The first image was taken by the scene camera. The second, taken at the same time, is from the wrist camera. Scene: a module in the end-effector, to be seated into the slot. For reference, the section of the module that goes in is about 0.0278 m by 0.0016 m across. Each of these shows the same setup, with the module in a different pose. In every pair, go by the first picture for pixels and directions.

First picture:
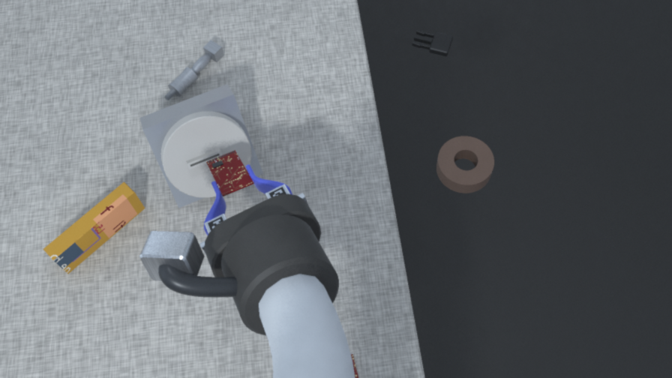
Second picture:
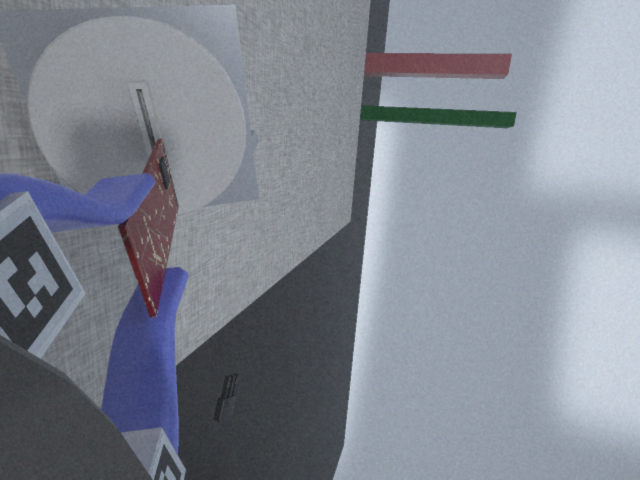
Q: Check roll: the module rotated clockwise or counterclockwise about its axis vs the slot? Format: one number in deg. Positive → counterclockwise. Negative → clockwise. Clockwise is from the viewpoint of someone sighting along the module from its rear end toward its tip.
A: -0.5
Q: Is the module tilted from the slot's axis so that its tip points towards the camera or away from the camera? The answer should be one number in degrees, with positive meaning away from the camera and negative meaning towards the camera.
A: -2.8
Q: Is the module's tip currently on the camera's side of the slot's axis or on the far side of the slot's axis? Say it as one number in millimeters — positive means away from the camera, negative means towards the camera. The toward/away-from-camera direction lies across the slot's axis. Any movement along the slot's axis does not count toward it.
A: -5.4
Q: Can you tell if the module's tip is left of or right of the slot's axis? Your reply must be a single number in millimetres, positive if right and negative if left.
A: 14.4
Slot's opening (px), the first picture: (204, 160)
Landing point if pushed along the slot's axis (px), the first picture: (217, 148)
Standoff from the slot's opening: 18.0 mm

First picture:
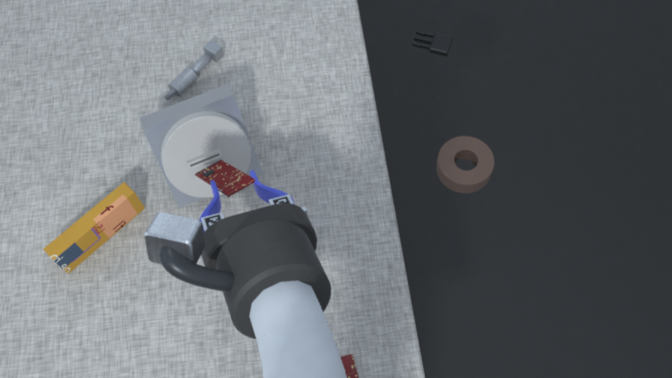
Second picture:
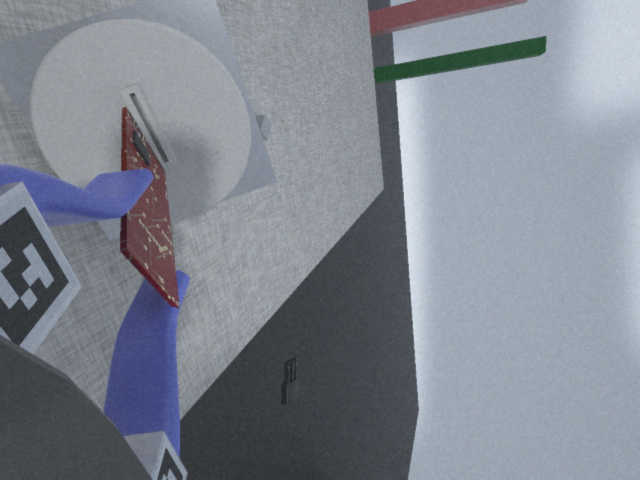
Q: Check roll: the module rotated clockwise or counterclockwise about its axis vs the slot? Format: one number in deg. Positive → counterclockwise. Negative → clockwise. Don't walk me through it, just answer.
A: -0.9
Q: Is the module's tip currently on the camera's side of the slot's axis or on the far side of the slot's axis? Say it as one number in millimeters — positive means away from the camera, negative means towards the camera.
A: 0.0
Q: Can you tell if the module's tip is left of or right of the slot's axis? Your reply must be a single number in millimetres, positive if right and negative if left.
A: 0.0
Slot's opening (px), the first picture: (204, 160)
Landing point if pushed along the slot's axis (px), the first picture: (204, 160)
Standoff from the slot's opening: 16.5 mm

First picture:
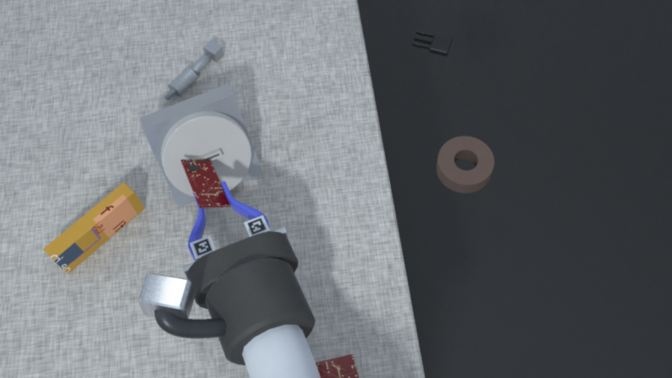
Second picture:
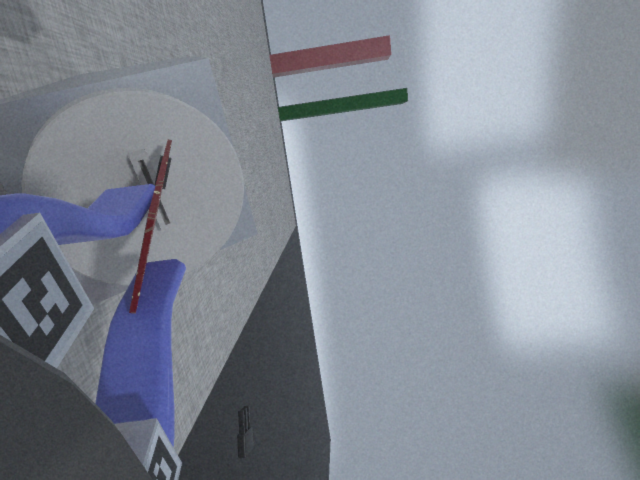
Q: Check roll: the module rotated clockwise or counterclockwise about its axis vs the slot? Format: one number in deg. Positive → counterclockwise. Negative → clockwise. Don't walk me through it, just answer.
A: -29.9
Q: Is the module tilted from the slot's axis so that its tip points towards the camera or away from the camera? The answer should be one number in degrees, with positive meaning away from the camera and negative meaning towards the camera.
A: -16.7
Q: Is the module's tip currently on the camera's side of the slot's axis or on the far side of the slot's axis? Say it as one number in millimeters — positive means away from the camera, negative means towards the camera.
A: -5.2
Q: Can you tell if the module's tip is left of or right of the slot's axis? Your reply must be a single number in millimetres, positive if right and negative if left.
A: -7.8
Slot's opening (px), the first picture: (204, 160)
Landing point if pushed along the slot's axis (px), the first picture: (195, 158)
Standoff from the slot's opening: 3.9 mm
